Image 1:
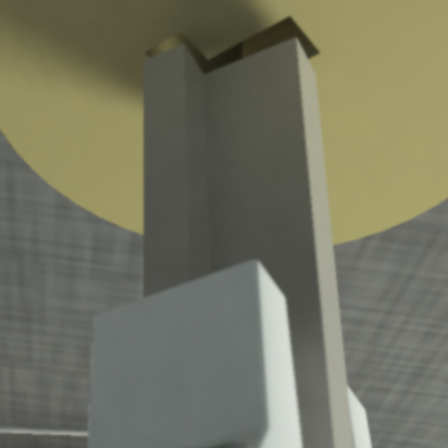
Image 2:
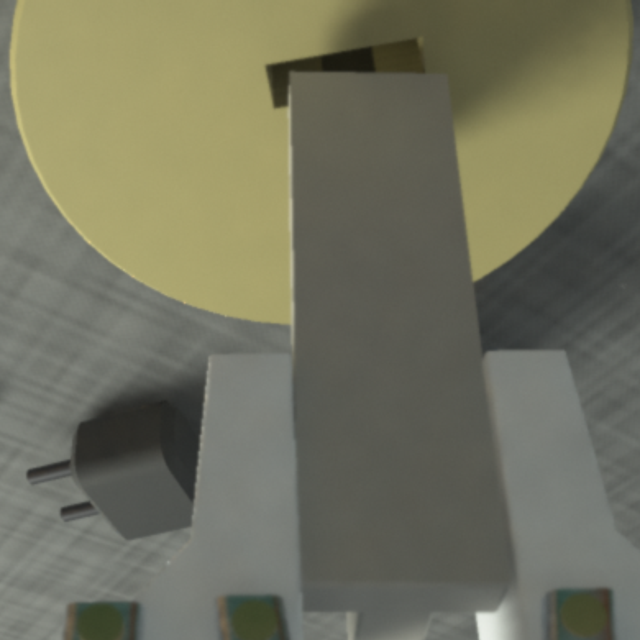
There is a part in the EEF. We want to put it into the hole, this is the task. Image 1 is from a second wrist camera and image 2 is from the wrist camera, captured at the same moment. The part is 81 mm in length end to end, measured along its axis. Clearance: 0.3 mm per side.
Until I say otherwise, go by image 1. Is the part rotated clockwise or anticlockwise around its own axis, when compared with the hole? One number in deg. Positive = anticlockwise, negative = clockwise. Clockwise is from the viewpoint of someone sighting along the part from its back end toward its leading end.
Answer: -11

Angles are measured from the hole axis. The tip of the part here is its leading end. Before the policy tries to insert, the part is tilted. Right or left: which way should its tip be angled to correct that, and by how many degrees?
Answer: Right, 5 degrees

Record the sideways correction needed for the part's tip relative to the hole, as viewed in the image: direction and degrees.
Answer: Right, 5°

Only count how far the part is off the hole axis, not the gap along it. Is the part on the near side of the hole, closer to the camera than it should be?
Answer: Yes

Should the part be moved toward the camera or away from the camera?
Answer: away from the camera

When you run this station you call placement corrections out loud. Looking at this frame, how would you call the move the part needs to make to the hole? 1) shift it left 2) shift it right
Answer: 2

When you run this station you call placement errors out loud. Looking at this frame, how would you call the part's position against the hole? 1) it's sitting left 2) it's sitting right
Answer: 1

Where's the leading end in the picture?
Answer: (239, 80)

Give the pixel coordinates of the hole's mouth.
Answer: (244, 66)

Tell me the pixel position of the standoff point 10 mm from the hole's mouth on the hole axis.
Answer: (241, 114)

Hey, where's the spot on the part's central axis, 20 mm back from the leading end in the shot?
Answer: (244, 180)

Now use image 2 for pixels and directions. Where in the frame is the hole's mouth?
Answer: (352, 117)

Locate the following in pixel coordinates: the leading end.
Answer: (361, 132)

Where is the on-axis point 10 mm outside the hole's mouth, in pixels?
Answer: (357, 159)

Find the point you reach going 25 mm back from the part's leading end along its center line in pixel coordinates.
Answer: (369, 258)

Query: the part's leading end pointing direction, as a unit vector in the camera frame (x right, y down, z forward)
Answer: [-0.01, -0.86, 0.51]

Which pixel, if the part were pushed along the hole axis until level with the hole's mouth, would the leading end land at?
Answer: (359, 116)

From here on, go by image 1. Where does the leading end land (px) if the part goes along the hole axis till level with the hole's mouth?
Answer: (240, 62)
